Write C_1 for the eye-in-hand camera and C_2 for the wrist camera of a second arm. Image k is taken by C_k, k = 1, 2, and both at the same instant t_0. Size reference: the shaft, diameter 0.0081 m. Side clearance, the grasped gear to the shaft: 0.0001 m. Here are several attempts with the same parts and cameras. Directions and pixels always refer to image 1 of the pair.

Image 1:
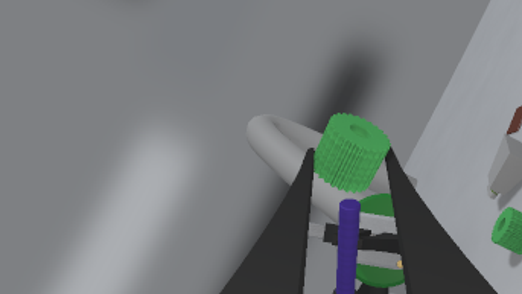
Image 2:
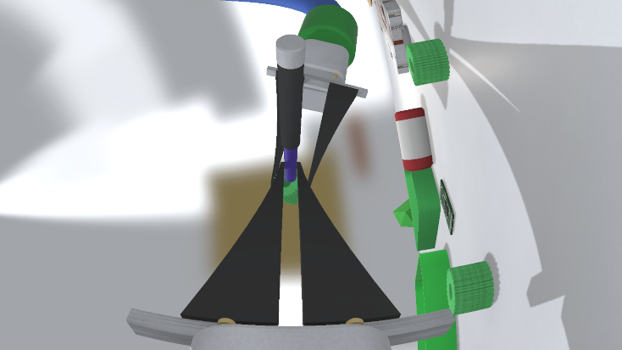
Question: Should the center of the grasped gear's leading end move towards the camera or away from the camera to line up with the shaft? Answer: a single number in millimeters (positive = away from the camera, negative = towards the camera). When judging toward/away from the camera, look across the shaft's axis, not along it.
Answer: 1.8

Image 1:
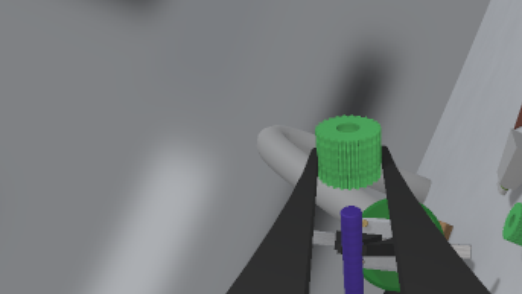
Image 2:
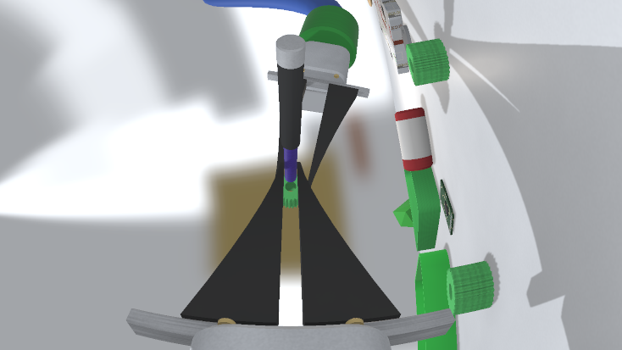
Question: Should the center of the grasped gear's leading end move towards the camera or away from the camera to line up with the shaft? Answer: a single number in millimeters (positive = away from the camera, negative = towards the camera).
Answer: 0.0

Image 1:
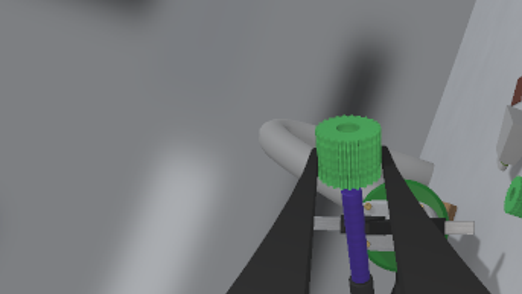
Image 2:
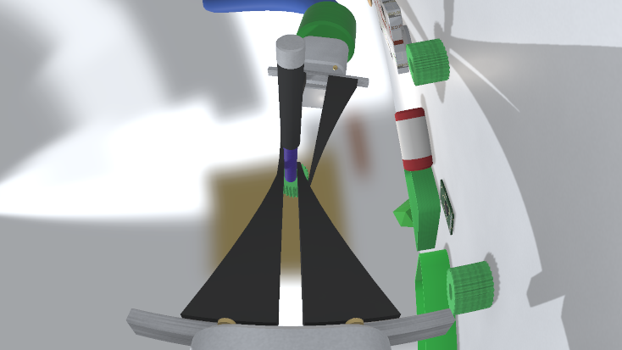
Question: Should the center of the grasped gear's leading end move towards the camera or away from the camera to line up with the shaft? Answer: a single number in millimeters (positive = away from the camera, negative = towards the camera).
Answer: 8.3

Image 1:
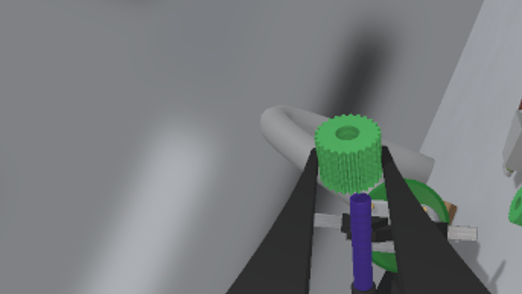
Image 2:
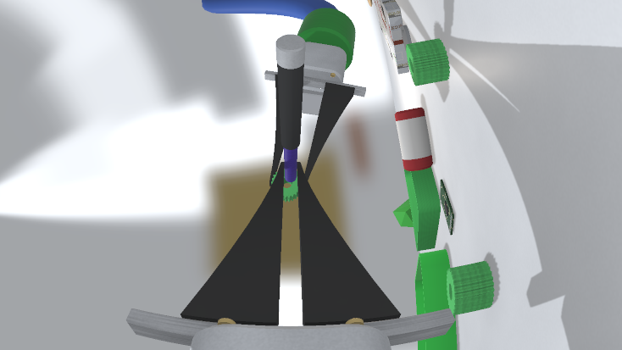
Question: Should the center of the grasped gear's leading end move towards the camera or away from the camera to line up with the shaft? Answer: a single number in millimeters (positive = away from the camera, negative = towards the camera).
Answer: 0.3
